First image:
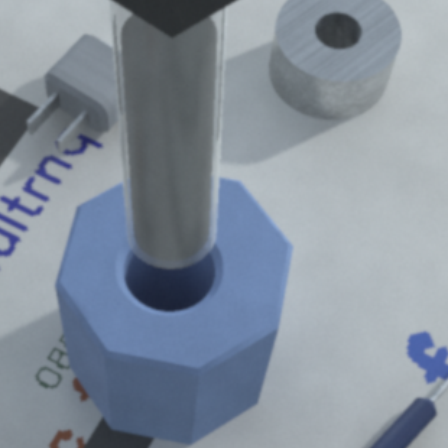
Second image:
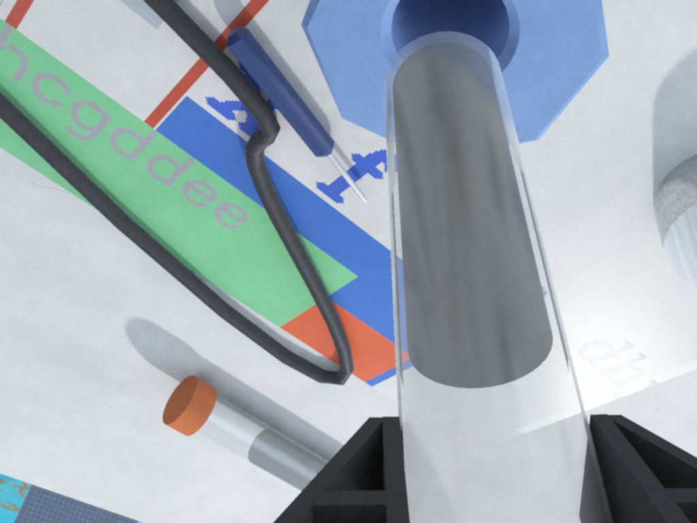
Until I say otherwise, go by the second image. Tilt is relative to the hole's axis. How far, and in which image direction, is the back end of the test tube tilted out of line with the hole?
7° to the right

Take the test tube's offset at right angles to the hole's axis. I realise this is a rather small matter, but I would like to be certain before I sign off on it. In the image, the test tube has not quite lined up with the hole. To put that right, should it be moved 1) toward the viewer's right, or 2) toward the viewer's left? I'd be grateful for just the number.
1

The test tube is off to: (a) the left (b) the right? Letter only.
a

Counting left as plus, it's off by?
0.6 mm
